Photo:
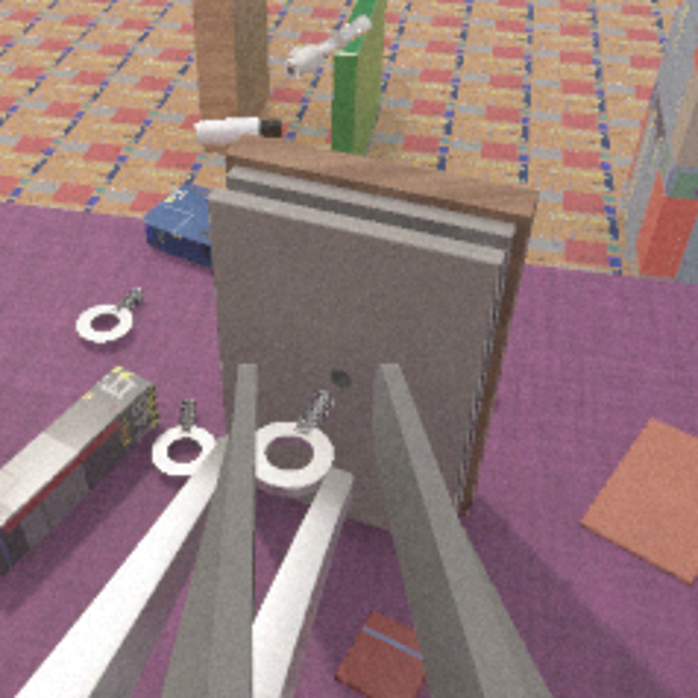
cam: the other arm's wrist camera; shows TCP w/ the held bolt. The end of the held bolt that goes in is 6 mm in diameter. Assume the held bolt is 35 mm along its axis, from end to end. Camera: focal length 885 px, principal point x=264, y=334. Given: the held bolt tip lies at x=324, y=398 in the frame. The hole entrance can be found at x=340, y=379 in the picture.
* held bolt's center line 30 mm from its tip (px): x=279, y=474
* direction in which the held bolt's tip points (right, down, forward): [0.42, -0.57, 0.71]
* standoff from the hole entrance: 11.2 mm
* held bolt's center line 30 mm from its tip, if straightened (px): x=280, y=479
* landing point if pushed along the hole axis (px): x=338, y=371
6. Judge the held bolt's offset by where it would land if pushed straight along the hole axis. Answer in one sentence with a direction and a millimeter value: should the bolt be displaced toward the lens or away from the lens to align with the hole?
It should be displaced 2.7 mm away from the lens.
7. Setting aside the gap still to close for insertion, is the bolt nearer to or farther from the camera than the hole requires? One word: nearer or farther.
nearer
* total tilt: 3°
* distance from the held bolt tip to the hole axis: 3.1 mm
